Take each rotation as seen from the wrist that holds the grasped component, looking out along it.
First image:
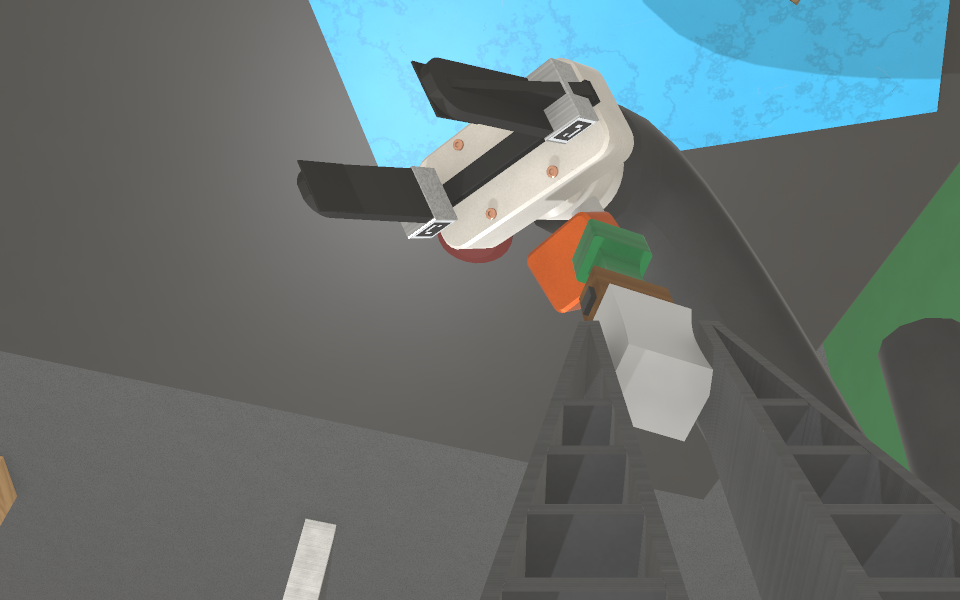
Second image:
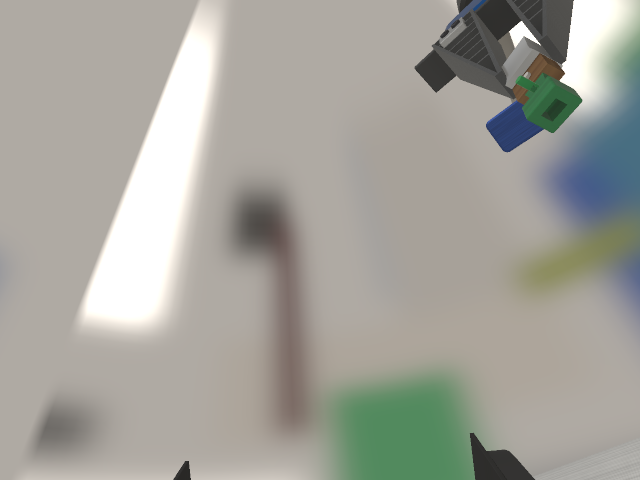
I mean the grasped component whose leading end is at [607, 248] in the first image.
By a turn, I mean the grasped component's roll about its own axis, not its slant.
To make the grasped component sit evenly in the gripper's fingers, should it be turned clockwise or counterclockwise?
counterclockwise

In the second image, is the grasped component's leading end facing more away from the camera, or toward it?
toward

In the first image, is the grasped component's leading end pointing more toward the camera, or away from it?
away
